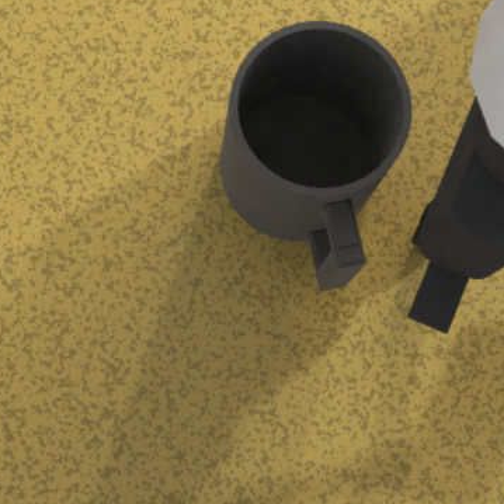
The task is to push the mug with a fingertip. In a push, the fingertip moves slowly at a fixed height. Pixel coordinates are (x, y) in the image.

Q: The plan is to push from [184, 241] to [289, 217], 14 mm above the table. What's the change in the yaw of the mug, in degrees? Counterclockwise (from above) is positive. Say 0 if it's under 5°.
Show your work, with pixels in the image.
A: In the image, it goes mostly right.
The center of mass is at [309, 155]. Projected to the push's height, it's at [302, 171].
The push's line passes below the center of mass.
Pushing right, below the center of mass, turns it counterclockwise.
Answer: 20
